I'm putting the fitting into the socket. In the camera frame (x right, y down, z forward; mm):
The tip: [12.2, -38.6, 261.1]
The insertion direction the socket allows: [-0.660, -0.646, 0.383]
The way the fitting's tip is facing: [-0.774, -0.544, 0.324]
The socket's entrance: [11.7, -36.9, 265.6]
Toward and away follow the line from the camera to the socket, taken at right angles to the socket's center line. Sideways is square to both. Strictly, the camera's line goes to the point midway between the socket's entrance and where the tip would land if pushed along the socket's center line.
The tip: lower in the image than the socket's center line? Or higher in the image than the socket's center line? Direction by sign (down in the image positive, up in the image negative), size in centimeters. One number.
-0.22

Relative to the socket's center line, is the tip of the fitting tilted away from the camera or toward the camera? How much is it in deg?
Toward, 5°

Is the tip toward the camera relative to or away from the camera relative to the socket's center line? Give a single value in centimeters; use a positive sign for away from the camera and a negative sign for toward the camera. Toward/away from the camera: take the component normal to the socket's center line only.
-0.42

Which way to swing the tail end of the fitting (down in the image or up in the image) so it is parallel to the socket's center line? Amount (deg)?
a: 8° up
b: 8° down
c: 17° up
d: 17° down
b
